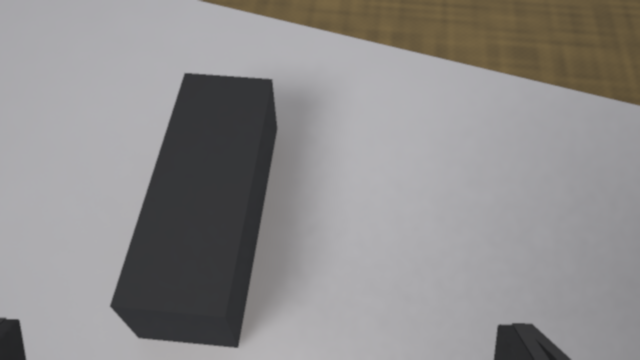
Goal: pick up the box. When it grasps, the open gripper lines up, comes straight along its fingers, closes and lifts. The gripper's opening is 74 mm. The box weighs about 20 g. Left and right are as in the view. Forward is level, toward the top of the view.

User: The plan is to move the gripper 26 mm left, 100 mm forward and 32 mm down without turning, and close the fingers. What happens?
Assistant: The fingers miss it, and close on air.

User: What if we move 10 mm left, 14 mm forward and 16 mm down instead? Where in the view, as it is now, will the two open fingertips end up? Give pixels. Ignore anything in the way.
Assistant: (30, 296) and (408, 300)
